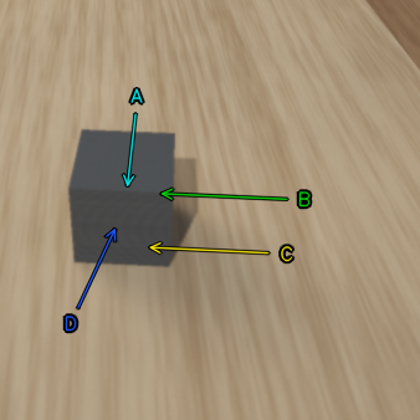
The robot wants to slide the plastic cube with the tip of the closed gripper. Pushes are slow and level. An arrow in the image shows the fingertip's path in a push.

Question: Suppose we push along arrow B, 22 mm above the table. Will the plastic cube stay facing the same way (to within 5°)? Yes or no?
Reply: No
